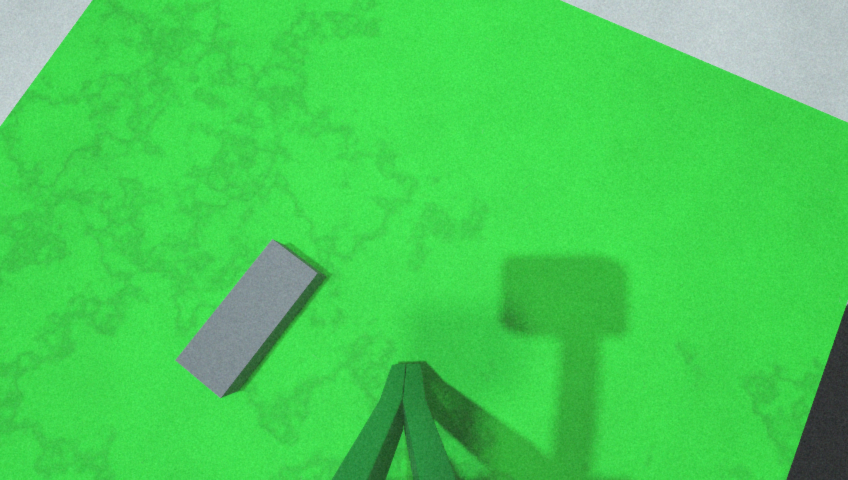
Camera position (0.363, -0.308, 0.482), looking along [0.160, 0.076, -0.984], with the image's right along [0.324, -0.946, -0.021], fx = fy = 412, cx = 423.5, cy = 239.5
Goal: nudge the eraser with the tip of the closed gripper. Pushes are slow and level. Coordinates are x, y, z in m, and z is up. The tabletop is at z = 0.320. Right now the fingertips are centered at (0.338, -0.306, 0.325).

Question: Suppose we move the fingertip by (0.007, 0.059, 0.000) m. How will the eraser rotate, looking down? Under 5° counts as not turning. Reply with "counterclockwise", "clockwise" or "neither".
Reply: counterclockwise

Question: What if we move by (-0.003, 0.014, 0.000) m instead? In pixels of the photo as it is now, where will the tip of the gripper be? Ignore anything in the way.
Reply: (369, 371)
